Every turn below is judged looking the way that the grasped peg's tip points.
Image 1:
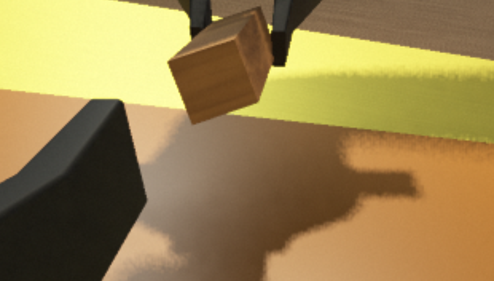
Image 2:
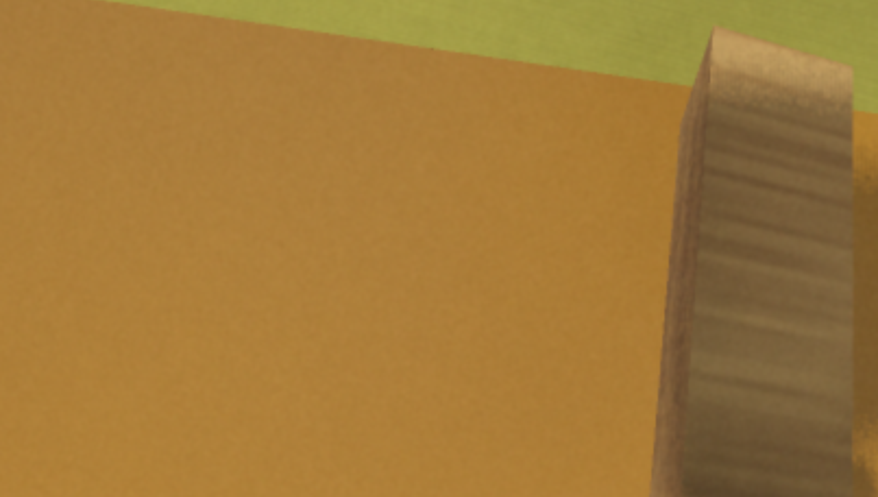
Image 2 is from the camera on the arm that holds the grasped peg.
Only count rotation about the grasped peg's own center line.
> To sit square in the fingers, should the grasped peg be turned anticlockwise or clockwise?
Anticlockwise

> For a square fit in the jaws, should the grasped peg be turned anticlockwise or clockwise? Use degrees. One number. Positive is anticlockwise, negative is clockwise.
21
